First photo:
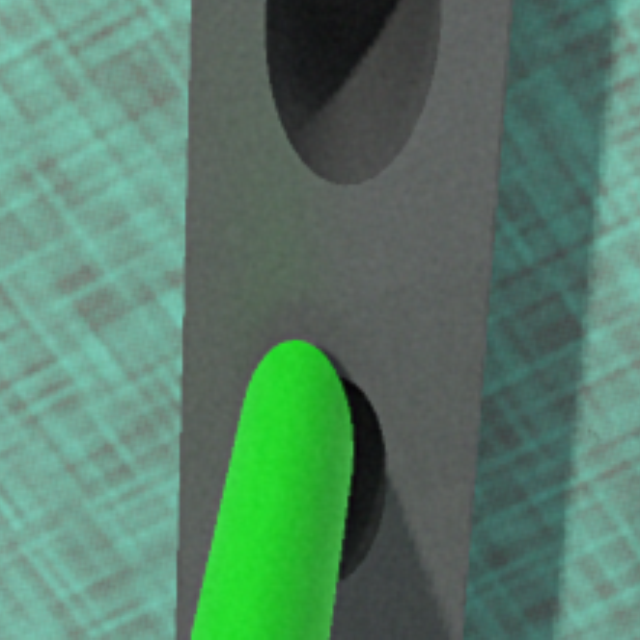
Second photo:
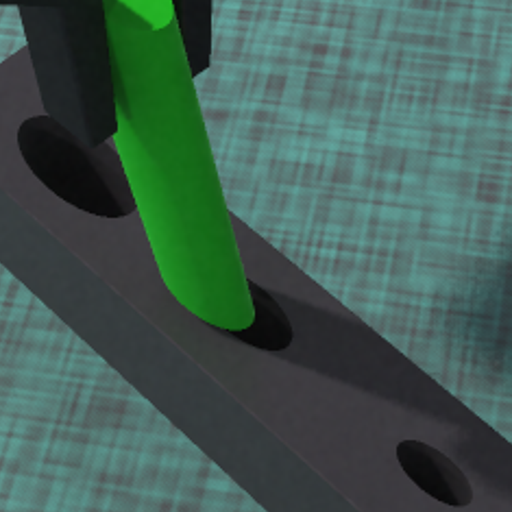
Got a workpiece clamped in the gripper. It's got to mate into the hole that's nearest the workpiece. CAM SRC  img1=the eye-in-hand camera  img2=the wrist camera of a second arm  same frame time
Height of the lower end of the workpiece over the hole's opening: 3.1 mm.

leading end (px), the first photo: [295, 448]
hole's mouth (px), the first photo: [328, 481]
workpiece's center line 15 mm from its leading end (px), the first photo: [272, 580]
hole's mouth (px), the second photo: [243, 308]
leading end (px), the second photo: [206, 289]
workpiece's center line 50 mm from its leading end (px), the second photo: [149, 105]
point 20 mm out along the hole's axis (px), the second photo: [234, 236]
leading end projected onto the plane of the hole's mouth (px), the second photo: [208, 299]
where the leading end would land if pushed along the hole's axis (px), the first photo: [296, 424]
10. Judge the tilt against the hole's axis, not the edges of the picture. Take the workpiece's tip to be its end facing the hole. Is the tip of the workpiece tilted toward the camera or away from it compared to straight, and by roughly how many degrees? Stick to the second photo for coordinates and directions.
Away from the camera, 3.4°
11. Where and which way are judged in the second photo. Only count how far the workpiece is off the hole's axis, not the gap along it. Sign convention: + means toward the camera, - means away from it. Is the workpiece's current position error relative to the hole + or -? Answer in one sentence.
The error is -.
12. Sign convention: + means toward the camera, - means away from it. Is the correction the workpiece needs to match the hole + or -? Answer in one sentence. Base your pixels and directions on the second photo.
The correction is +.
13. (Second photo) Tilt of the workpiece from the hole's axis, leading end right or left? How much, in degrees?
right, 4.2 deg
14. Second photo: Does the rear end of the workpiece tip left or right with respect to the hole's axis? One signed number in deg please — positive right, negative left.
-4.2
